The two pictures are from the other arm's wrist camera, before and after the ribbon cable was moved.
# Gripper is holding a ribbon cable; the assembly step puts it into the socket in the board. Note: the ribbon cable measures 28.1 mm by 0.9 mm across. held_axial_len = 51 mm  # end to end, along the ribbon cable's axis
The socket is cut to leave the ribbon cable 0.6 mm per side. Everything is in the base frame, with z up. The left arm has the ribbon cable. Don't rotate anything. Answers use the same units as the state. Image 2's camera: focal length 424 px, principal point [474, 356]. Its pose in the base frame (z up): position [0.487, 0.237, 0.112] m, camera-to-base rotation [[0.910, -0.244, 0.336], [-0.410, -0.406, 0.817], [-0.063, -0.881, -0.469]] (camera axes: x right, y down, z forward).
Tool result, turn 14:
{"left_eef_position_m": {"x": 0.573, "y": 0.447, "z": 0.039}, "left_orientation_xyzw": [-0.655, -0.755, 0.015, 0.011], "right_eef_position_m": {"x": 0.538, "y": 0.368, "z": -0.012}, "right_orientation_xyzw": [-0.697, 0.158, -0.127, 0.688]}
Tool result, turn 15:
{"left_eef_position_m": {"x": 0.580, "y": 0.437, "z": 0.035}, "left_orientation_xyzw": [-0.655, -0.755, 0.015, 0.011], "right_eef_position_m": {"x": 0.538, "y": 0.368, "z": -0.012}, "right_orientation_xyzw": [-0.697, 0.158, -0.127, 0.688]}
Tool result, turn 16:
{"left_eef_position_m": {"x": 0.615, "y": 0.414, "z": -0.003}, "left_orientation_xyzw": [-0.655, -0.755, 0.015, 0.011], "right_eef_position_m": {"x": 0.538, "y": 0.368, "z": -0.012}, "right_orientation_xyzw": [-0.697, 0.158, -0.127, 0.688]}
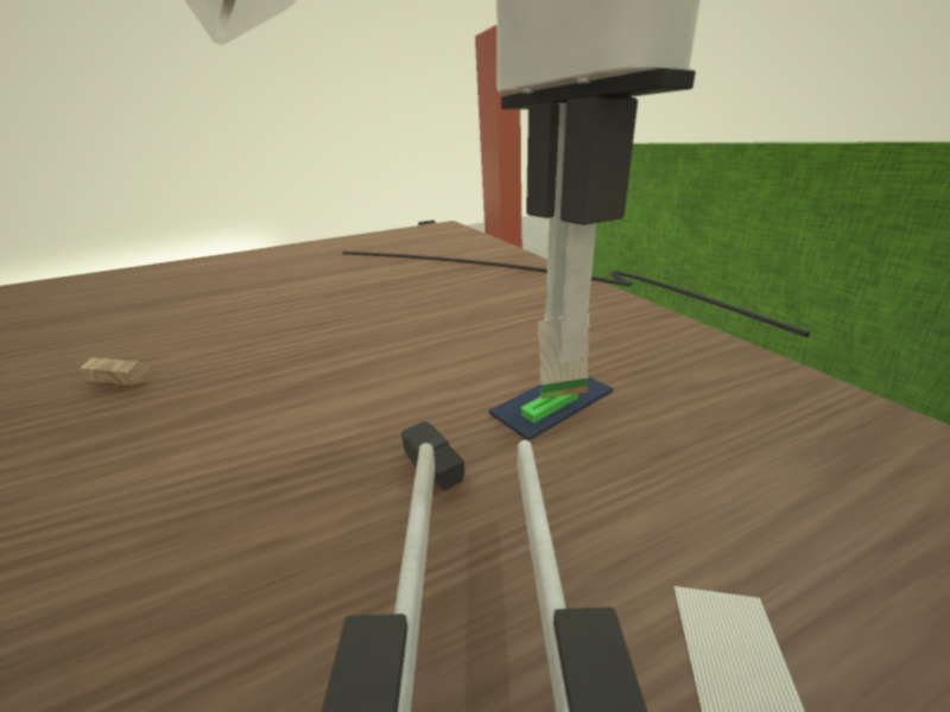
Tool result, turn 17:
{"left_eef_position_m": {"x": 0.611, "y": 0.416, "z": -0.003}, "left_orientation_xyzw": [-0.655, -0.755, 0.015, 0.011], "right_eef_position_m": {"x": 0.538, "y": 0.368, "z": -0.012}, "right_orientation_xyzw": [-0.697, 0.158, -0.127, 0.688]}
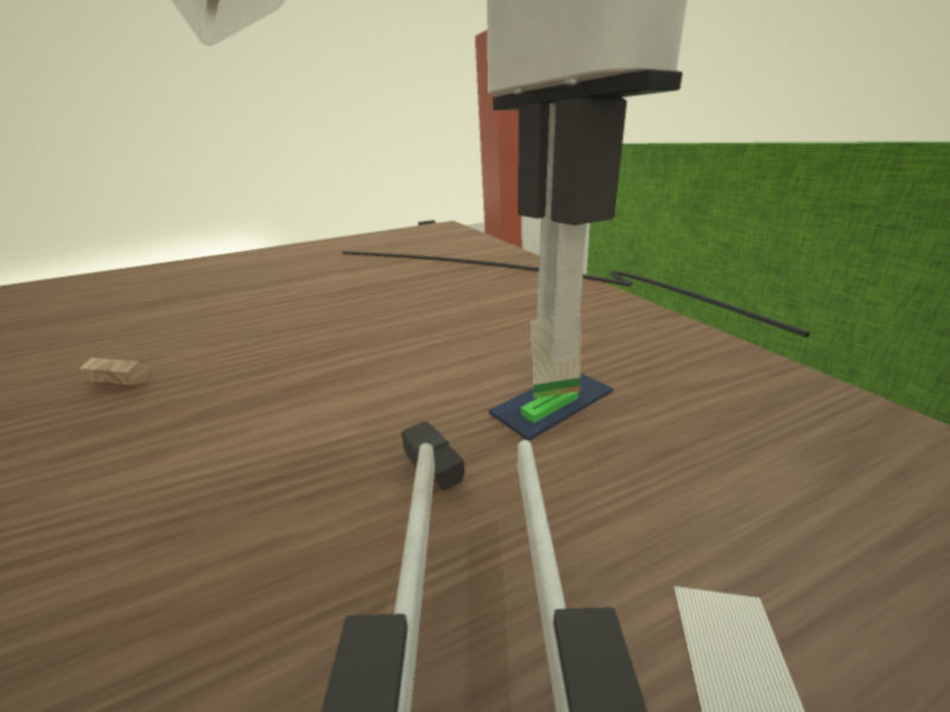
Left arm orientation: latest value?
[-0.655, -0.755, 0.015, 0.011]
